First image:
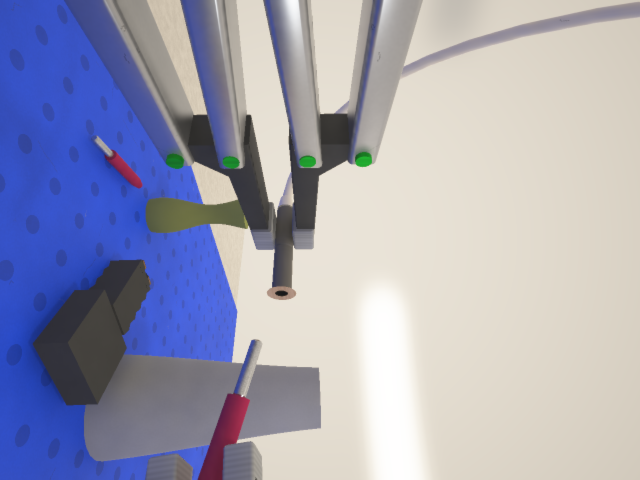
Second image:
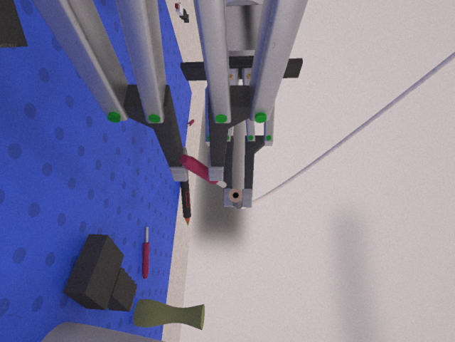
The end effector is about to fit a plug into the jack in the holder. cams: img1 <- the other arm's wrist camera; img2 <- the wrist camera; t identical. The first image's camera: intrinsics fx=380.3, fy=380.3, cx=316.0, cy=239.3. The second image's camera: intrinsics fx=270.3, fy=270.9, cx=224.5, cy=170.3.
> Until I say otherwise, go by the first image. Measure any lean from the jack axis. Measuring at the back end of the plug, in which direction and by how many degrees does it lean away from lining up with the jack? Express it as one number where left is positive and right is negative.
+14°

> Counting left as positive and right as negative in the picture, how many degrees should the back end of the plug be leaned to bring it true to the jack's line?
-14°
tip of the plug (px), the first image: (257, 340)
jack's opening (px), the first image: (281, 293)
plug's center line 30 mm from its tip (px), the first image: (224, 440)
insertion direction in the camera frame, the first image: [-0.01, -0.82, 0.58]
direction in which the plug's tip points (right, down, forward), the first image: [0.23, -0.81, 0.54]
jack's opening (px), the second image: (235, 195)
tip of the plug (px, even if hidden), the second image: (224, 185)
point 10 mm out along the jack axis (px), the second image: (234, 192)
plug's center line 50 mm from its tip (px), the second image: (191, 163)
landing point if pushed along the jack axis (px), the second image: (226, 191)
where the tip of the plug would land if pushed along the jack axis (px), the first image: (261, 289)
